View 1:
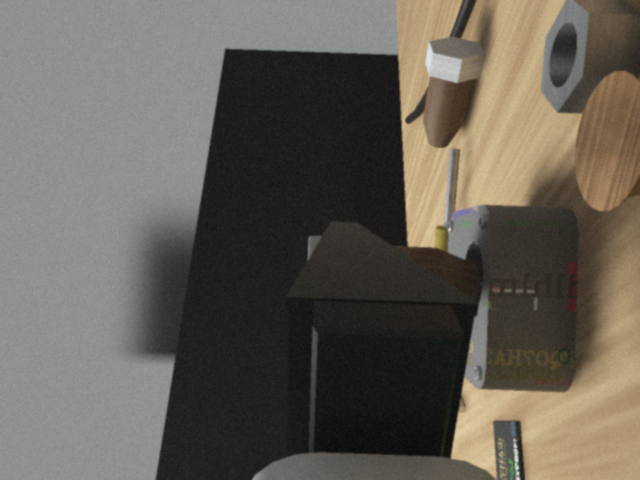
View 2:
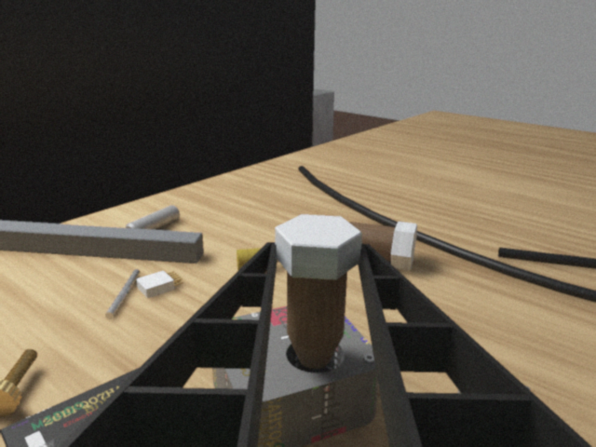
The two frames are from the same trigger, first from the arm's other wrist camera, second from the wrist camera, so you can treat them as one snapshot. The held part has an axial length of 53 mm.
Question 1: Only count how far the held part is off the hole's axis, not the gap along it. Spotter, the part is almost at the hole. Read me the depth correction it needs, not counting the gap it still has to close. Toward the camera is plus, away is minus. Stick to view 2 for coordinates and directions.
-3.2 mm
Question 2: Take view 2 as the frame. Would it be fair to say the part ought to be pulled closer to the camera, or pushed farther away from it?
pushed
